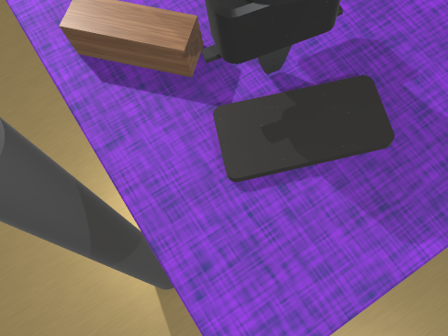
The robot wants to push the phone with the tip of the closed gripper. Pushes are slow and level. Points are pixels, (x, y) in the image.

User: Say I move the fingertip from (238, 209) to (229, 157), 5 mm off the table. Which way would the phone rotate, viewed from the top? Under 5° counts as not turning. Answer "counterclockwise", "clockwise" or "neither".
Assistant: clockwise
